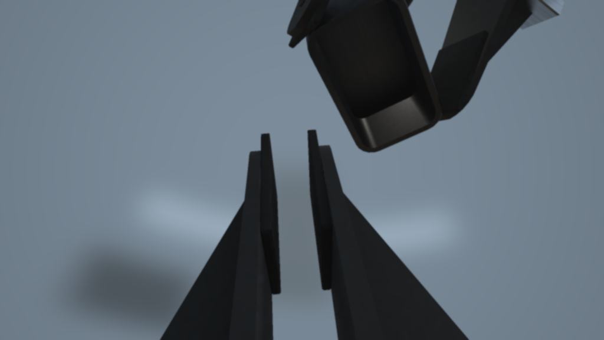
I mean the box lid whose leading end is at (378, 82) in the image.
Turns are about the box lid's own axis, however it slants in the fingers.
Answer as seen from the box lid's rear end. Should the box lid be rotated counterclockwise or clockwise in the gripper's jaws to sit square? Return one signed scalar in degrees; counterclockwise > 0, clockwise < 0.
-32
